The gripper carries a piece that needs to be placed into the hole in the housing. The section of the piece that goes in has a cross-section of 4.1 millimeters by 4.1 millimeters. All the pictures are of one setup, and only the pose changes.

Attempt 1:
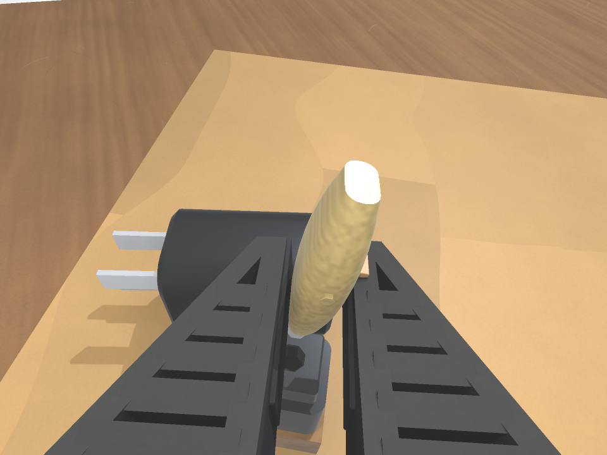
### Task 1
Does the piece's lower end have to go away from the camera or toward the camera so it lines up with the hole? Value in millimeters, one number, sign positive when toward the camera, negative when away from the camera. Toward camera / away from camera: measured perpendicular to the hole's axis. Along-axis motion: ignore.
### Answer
1

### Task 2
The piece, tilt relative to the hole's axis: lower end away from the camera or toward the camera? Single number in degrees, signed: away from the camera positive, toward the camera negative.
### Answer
-1

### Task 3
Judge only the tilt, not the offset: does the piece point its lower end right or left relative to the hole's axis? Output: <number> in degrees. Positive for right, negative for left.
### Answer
-9
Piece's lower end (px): (295, 329)
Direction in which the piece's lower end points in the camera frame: [-0.21, 0.64, 0.74]

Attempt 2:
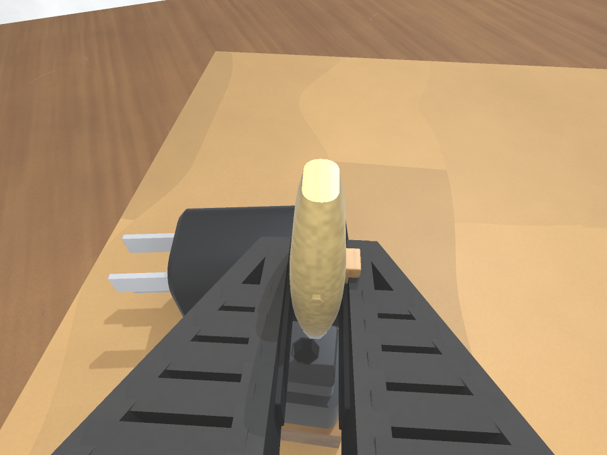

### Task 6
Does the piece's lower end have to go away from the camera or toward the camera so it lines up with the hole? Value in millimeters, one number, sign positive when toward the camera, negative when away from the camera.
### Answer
1

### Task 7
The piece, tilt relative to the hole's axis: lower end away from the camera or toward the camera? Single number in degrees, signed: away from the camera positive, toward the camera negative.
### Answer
0

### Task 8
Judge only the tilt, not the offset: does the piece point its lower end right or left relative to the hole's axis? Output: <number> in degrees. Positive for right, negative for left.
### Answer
0
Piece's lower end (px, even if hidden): (315, 330)
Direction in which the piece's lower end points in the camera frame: [0.01, 0.65, 0.76]

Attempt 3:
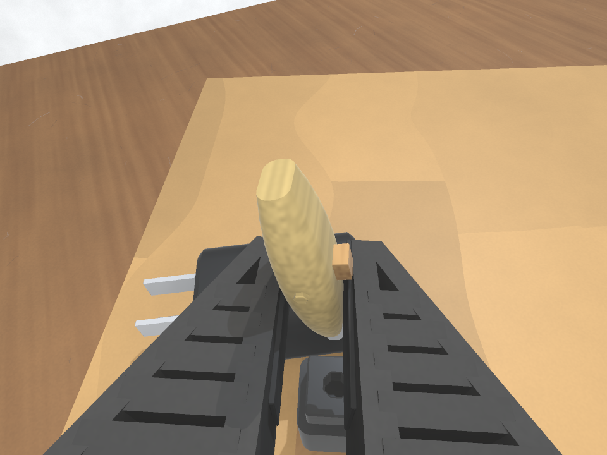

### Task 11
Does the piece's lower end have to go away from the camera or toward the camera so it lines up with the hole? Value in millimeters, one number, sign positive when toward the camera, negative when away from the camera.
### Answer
4

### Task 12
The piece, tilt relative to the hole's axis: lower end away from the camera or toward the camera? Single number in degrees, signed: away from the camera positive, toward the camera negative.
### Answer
-1

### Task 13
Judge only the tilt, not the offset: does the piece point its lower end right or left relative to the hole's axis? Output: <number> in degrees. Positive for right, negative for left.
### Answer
11
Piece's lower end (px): (336, 331)
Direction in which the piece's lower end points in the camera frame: [0.24, 0.66, 0.71]

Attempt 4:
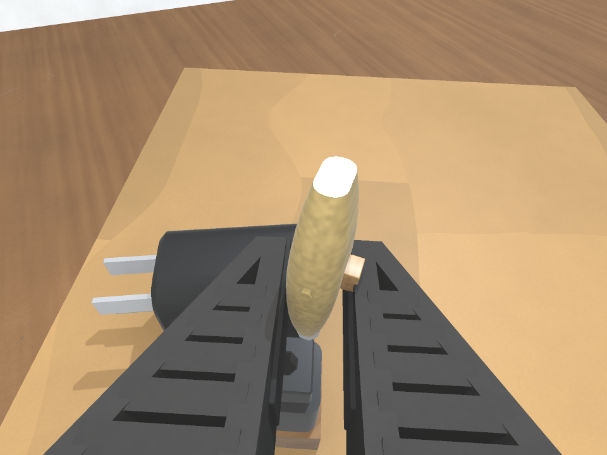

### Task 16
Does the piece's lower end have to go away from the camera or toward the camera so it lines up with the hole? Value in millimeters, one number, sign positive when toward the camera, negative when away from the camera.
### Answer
0

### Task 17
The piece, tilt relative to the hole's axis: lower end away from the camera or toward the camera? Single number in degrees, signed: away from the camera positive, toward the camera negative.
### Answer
-1

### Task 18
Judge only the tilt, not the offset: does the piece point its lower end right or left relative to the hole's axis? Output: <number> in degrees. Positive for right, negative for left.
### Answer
-2
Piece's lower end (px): (307, 331)
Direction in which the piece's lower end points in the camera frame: [-0.07, 0.66, 0.74]

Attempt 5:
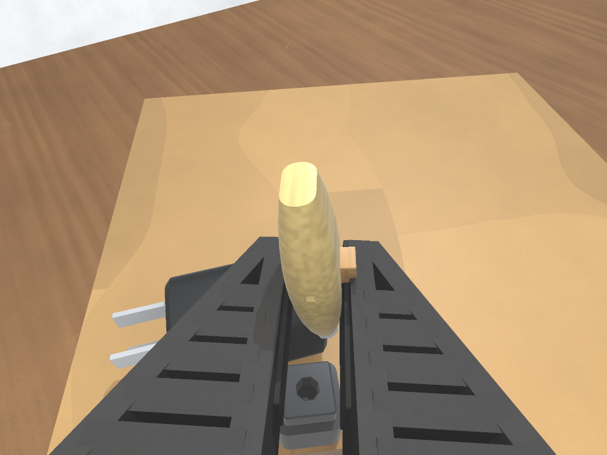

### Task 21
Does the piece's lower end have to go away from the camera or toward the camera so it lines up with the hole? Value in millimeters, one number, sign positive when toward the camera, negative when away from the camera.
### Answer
2

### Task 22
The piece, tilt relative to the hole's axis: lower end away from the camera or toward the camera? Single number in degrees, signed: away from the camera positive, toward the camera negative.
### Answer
1

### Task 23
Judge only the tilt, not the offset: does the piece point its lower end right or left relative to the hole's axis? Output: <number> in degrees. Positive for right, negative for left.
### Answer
7
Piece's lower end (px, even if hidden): (326, 329)
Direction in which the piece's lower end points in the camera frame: [0.13, 0.64, 0.76]
